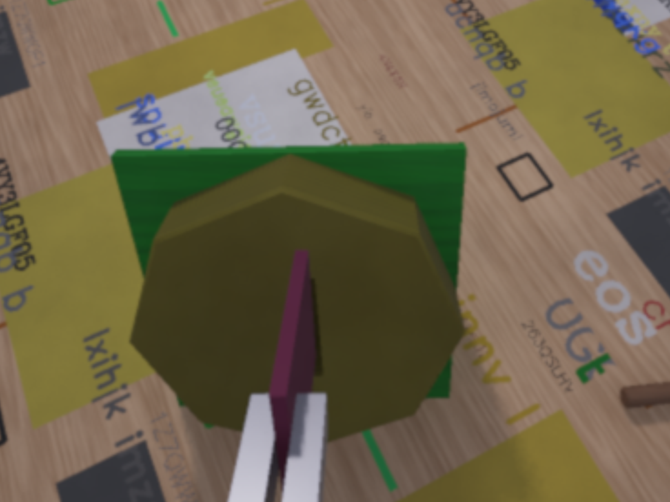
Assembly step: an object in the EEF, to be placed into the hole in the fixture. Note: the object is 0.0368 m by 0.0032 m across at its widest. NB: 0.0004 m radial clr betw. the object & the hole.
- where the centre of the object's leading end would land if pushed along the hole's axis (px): (309, 282)
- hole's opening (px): (312, 330)
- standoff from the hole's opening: 10 mm
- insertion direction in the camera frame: [-0.04, -0.53, 0.85]
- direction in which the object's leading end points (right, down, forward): [-0.02, -0.56, 0.83]

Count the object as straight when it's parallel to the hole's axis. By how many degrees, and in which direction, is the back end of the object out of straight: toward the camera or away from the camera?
2°, away from the camera

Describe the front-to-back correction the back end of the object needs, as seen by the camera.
Leaning toward the camera
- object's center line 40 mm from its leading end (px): (289, 430)
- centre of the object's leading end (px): (306, 305)
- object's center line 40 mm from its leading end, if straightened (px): (291, 425)
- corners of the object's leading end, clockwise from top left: (295, 249), (308, 249), (315, 355), (304, 355)

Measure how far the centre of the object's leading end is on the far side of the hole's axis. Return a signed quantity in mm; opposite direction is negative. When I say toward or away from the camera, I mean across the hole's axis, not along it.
-17
